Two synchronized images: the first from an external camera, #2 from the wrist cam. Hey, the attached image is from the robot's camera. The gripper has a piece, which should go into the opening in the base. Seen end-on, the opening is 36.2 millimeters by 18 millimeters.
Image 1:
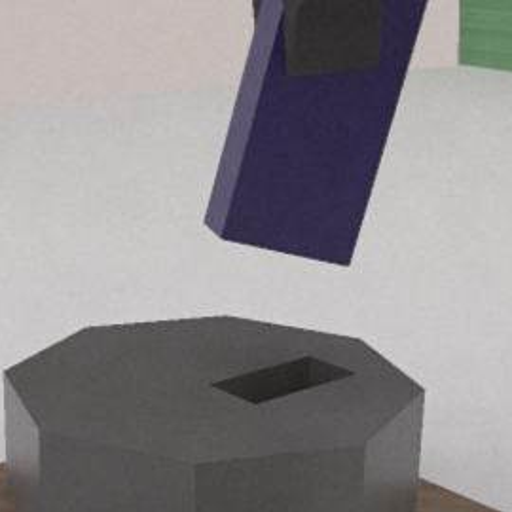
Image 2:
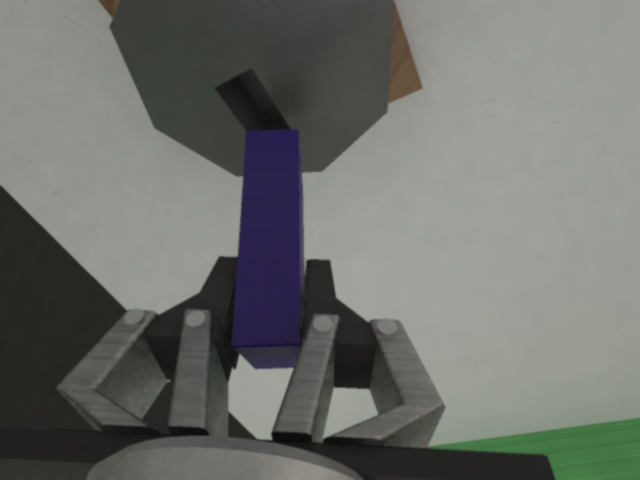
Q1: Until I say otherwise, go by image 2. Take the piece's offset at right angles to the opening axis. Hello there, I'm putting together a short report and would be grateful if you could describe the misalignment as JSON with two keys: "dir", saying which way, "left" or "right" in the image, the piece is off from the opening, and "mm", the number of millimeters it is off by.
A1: {"dir": "right", "mm": 10}
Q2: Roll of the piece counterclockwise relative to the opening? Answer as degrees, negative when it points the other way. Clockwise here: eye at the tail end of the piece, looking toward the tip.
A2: -26
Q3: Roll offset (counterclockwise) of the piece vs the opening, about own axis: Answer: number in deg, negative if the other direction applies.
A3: -26
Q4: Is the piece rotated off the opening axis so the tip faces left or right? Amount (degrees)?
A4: 5 deg left
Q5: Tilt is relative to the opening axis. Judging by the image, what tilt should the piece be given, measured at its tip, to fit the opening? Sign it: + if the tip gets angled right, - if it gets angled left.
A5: 5°
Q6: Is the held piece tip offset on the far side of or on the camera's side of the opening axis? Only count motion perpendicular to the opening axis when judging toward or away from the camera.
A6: Camera's side
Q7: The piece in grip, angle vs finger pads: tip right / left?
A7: Left
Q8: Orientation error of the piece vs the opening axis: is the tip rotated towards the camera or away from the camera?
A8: Towards
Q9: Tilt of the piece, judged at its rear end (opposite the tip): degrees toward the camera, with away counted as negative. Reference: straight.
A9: -14°
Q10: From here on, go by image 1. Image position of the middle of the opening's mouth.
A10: (283, 379)
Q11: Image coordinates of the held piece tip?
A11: (275, 246)
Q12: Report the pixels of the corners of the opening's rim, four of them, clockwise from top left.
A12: (207, 384), (309, 355), (357, 373), (255, 404)
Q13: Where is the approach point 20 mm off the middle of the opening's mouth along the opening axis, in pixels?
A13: (286, 305)
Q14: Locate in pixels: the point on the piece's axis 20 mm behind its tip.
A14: (297, 170)
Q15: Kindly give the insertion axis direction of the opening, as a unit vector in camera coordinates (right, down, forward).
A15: [-0.02, 0.92, 0.39]
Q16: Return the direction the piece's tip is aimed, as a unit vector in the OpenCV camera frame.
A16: [-0.26, 0.92, 0.29]
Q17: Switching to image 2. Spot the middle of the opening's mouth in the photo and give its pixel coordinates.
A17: (258, 115)
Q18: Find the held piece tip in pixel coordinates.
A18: (277, 162)
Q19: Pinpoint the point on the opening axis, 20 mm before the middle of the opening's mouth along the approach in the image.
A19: (252, 142)
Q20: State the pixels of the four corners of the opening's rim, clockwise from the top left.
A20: (213, 87), (251, 67), (297, 139), (263, 154)
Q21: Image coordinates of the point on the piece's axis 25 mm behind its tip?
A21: (276, 221)
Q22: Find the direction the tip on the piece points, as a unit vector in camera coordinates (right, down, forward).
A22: [-0.03, -0.89, 0.45]
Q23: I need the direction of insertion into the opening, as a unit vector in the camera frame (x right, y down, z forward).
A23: [0.00, -0.75, 0.66]
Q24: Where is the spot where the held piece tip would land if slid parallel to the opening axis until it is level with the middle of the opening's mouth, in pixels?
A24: (282, 114)
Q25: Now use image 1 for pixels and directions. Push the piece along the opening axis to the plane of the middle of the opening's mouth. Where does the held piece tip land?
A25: (271, 365)
